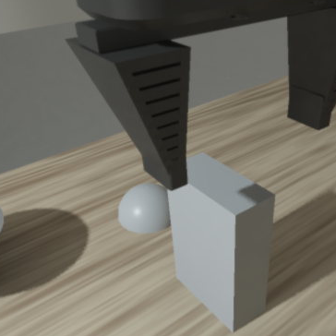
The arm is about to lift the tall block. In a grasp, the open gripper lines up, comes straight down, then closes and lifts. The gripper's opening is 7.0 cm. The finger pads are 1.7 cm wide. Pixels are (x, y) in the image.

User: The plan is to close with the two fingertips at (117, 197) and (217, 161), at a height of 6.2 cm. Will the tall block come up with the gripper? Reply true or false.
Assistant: false
